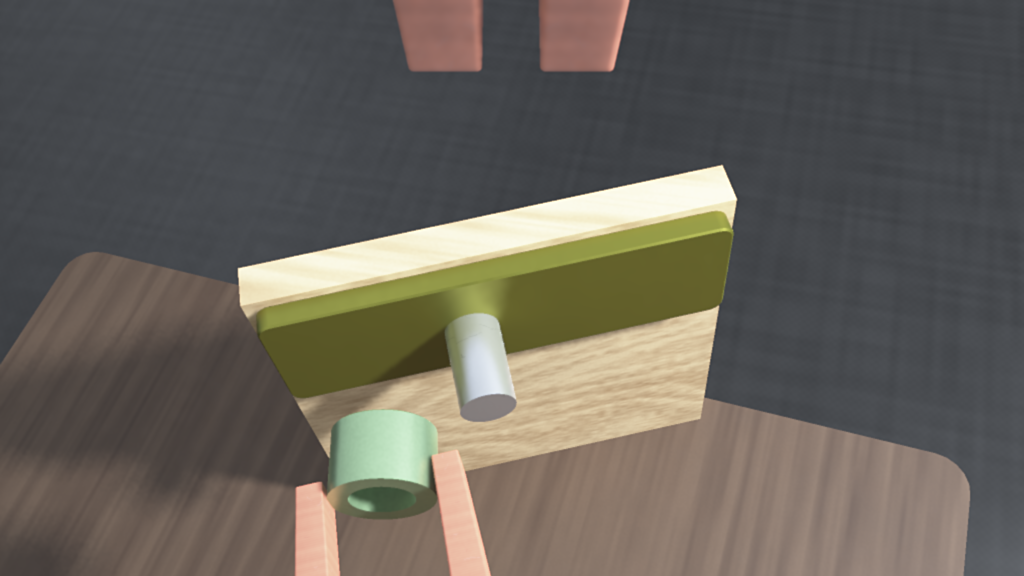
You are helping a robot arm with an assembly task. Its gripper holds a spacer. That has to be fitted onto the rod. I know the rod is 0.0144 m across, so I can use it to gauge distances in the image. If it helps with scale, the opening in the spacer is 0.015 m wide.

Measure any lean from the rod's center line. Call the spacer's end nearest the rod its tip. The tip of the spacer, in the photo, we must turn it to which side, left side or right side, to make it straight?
left

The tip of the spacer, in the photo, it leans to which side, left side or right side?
right

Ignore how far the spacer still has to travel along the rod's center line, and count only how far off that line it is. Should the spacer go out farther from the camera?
Yes

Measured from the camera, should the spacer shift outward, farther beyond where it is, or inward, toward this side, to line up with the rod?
Outward
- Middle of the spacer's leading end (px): (384, 432)
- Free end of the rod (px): (488, 408)
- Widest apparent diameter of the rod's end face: 57 px
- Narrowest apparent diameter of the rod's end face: 26 px
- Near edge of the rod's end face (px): (487, 394)
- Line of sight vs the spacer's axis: 65°
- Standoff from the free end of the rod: 8.0 mm
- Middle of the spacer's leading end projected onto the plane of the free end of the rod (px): (380, 402)
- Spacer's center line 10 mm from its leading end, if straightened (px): (390, 472)
